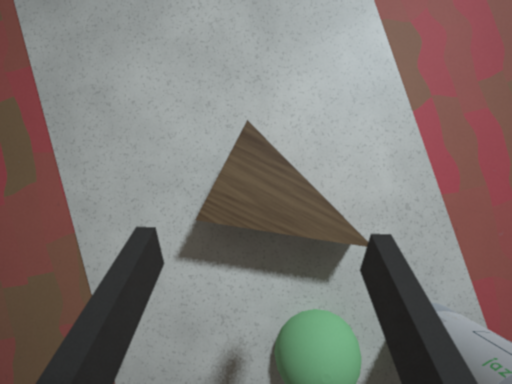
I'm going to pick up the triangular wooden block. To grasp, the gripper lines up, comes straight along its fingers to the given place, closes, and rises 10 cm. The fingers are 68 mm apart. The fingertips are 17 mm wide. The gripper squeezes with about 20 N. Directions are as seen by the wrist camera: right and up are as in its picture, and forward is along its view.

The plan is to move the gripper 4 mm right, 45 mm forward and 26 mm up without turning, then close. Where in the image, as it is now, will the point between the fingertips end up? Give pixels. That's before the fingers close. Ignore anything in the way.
(267, 176)

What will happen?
The fingers miss it, and close on air.
